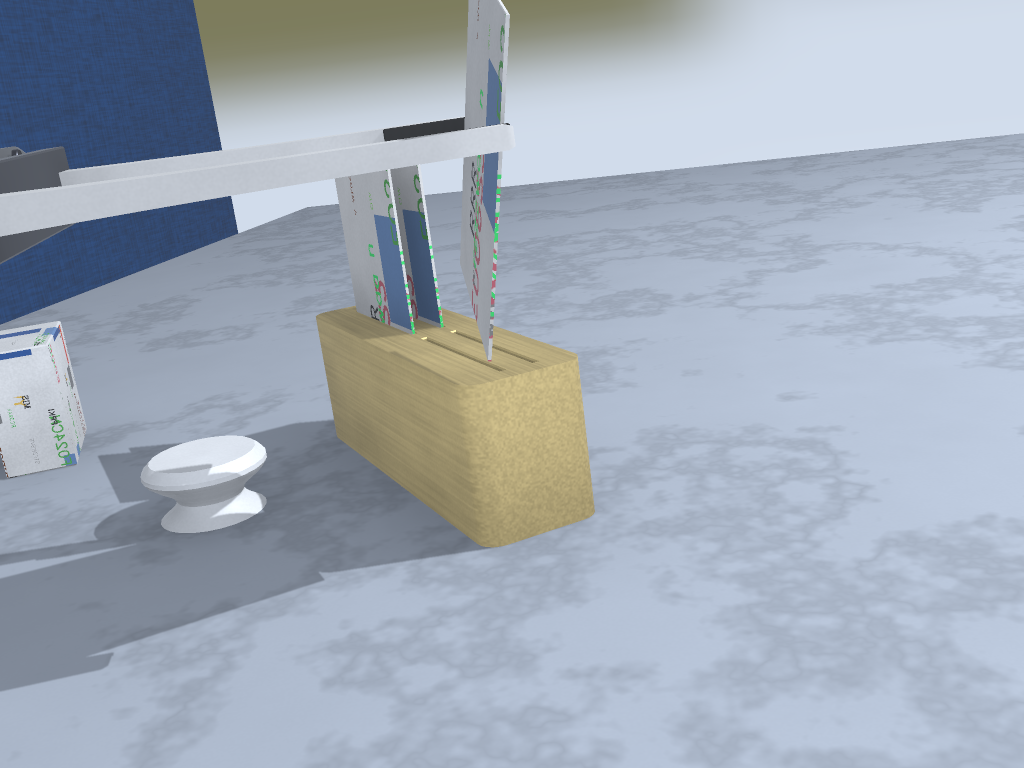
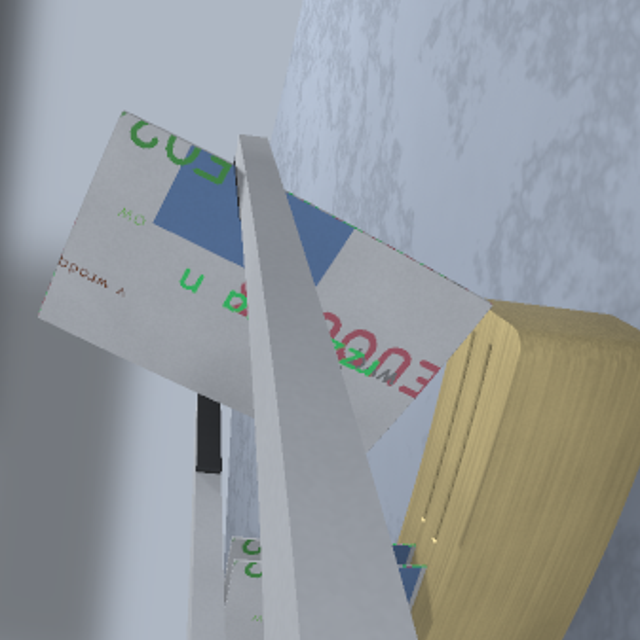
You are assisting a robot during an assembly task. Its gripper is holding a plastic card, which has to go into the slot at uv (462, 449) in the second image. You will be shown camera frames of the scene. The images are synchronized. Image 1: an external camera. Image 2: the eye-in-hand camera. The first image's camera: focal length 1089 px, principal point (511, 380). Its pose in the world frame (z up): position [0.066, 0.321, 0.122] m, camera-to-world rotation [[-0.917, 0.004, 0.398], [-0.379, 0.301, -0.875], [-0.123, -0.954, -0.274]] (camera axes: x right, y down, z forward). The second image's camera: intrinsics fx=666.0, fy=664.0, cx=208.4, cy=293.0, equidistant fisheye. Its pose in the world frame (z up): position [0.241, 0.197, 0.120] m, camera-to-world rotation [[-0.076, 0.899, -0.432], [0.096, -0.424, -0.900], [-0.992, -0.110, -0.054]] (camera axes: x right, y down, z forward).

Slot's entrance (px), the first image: (460, 352)
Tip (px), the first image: (474, 309)
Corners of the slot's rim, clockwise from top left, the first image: (423, 338), (427, 337), (503, 368), (498, 370)
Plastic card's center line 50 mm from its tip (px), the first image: (481, 133)
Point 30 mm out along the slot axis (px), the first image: (445, 250)
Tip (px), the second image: (421, 390)
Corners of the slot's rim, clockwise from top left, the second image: (488, 348), (490, 350), (435, 538), (434, 535)
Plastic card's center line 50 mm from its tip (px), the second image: (228, 296)
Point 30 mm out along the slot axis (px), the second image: (347, 443)
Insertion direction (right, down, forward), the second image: [0.99, 0.11, 0.05]
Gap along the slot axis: 15.0 mm
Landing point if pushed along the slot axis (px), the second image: (478, 394)
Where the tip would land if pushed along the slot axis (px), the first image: (481, 362)
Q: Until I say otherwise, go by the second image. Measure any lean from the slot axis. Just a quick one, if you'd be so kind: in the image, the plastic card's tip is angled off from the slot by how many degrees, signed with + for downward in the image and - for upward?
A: +19°
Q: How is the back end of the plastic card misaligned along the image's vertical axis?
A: Tilted up
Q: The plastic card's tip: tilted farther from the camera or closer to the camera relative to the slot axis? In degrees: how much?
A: Farther, 7°
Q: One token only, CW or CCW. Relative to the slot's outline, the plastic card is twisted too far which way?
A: CW
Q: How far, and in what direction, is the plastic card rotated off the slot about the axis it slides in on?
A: 18 degrees clockwise
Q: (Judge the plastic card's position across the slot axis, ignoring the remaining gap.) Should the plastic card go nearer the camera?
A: No
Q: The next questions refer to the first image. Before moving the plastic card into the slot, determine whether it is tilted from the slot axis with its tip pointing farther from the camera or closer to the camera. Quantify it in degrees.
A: Farther, 18°
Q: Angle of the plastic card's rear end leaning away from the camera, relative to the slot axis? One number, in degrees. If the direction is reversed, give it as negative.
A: -18
